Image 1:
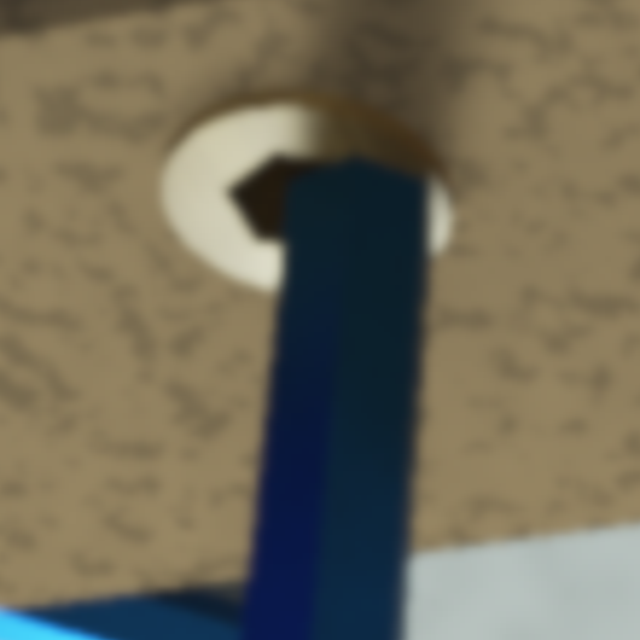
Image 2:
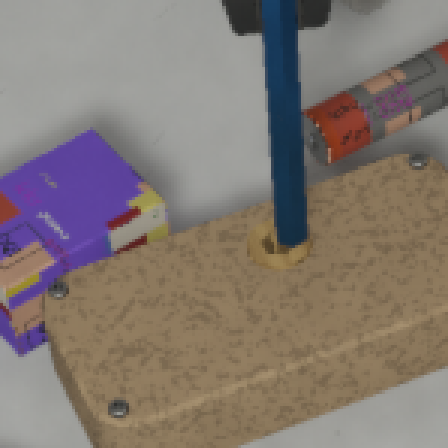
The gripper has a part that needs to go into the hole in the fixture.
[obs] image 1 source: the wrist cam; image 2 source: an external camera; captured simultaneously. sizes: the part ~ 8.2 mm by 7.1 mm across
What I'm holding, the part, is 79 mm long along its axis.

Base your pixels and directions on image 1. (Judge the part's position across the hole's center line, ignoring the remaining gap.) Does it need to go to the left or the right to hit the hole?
left

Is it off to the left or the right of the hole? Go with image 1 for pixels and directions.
right

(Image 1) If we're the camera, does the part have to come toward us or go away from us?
away from us

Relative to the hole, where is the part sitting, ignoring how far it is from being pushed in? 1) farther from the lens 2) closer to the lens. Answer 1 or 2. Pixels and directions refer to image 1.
2

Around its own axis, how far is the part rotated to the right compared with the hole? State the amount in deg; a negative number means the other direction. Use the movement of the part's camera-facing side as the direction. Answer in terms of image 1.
16

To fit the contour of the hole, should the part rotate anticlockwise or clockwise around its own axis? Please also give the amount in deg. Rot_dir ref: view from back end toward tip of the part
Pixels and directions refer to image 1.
Anticlockwise, 16°
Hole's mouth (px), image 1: [306, 205]
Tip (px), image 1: [362, 200]
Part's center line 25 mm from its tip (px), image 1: [327, 607]
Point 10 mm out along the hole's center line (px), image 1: [283, 359]
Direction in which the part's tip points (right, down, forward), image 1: [0.00, -0.79, 0.61]
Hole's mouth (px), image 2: [278, 242]
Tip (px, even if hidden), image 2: [291, 236]
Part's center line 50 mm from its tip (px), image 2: [281, 70]
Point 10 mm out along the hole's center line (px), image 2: [275, 211]
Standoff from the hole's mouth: 0 mm
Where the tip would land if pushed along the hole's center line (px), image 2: [291, 237]
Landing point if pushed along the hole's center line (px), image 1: [362, 195]
